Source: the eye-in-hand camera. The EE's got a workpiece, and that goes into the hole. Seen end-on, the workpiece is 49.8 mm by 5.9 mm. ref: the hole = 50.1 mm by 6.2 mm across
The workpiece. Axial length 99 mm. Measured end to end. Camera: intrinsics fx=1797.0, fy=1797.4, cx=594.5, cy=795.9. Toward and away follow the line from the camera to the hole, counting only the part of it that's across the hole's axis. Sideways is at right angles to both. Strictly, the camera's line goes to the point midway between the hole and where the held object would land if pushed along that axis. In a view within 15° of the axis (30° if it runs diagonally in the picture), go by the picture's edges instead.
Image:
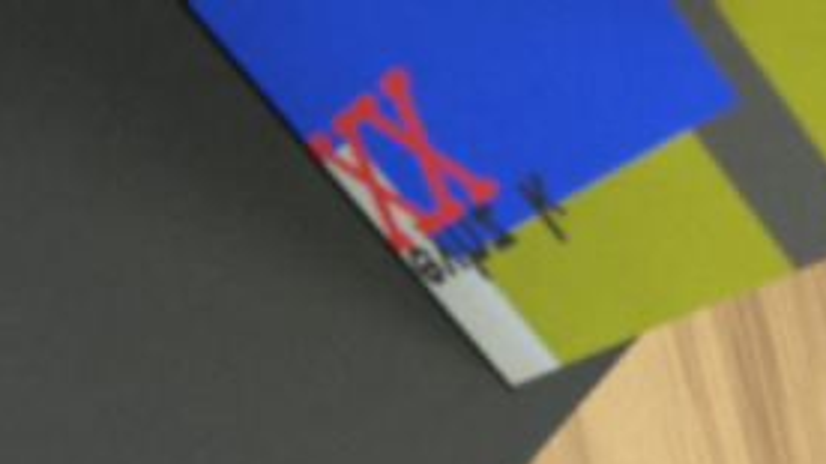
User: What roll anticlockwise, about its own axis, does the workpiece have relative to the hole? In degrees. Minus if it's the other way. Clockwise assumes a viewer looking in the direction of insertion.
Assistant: 0

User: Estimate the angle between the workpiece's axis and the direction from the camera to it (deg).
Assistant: 29 deg

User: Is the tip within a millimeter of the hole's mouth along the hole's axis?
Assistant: Yes

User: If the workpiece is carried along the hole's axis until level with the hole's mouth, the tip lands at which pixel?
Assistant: (335,133)

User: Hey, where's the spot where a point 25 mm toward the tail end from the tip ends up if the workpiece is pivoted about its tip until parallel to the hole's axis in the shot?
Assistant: (485,6)

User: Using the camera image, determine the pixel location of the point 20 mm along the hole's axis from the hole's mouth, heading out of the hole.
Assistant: (448,36)

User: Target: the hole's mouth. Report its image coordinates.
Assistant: (335,132)

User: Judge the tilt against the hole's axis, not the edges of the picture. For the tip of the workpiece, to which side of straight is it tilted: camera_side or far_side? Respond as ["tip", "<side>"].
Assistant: ["tip", "far_side"]

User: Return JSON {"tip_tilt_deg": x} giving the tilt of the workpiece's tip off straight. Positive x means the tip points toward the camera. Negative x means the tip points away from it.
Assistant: {"tip_tilt_deg": -4}

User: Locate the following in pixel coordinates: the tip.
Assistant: (338,131)

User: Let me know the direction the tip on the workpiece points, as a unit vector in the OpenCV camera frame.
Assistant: [-0.50, -0.01, 0.87]

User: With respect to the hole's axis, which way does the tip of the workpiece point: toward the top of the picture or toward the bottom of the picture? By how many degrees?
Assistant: 0 deg

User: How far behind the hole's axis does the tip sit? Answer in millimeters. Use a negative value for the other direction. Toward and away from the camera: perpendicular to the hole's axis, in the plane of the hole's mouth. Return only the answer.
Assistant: 0.0
